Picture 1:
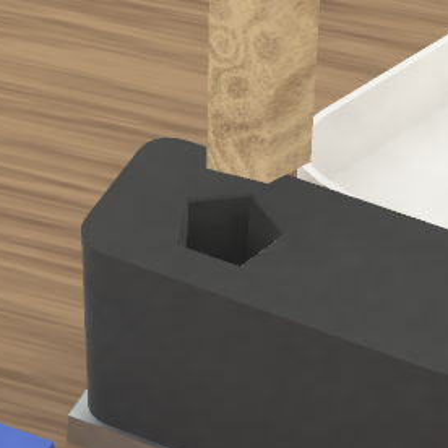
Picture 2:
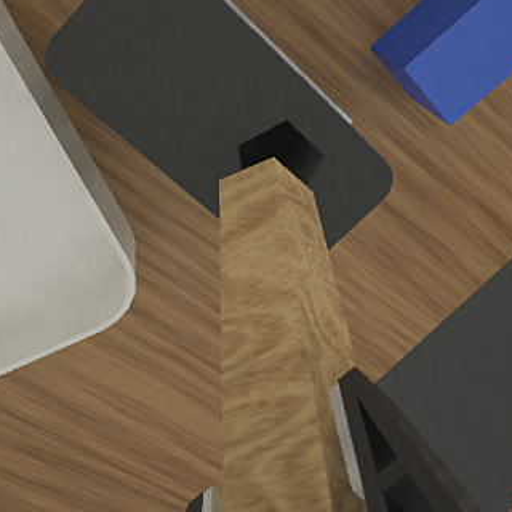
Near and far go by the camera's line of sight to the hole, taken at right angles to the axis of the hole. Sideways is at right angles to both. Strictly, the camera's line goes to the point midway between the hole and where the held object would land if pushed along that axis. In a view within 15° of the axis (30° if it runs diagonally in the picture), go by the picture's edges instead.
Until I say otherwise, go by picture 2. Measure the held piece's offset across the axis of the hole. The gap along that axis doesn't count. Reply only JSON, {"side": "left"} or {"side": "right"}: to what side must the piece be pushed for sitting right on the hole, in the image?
{"side": "right"}

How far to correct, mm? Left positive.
-7.2 mm

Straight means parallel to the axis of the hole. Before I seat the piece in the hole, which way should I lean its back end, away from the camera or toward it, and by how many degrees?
Toward the camera, by 10.4 degrees.

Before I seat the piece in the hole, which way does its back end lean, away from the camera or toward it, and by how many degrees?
Away from the camera, by 10.4 degrees.

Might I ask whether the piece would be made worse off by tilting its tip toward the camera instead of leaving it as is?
Yes

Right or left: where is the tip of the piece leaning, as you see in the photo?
right

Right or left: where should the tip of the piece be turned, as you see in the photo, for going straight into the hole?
left
